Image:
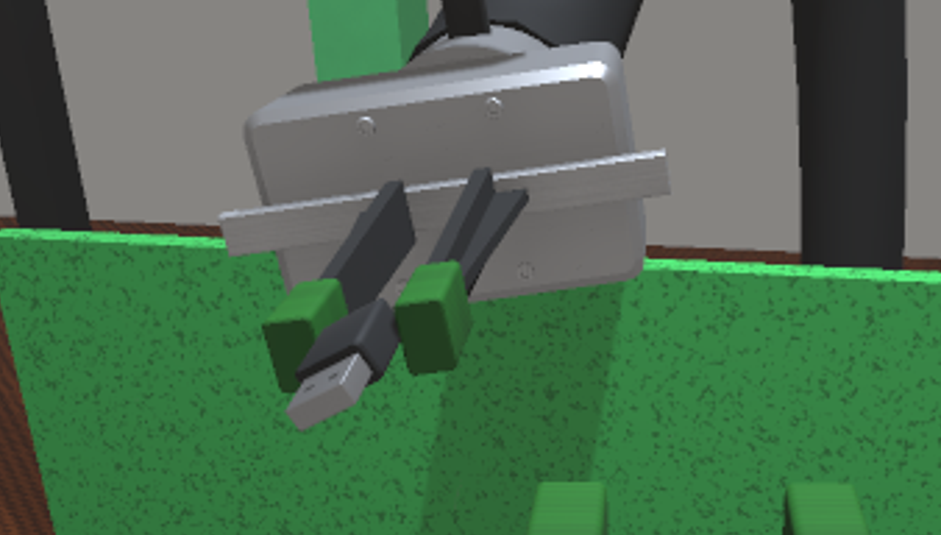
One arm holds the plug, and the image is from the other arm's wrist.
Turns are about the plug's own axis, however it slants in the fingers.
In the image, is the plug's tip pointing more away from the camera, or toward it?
Toward

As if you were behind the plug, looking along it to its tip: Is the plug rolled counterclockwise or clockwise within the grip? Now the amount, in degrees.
21° clockwise
